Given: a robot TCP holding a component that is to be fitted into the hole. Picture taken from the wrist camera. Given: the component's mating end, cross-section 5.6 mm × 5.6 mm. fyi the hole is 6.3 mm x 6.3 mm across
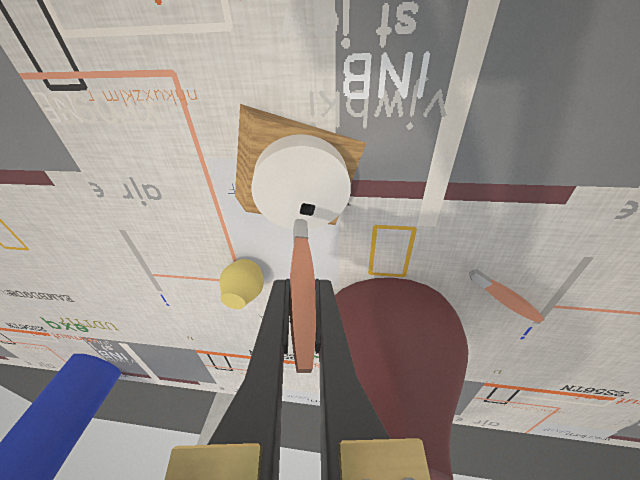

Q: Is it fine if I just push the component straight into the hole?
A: No. Roll the component 3° clockwise, as seen from its rear end. Shift the component 3.5 mm right and 1.2 mm away from the camera. Then slide it straight in.

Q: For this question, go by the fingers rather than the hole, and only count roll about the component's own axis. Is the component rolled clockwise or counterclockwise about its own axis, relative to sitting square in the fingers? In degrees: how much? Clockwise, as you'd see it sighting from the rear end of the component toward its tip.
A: clockwise, 9°

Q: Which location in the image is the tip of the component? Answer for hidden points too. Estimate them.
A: (300, 221)

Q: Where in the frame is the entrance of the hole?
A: (307, 209)

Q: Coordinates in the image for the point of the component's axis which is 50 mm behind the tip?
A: (303, 326)

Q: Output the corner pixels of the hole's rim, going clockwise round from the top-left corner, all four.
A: (302, 203), (315, 205), (312, 215), (299, 213)

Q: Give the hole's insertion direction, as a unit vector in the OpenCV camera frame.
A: [-0.07, -0.69, 0.72]

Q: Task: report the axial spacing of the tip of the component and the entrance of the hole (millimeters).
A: 10.2 mm

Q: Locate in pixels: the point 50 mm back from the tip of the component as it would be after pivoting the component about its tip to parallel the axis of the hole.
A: (303, 325)

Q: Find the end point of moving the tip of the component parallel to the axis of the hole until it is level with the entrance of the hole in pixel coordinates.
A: (299, 207)

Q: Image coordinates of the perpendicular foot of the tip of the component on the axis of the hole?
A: (308, 223)
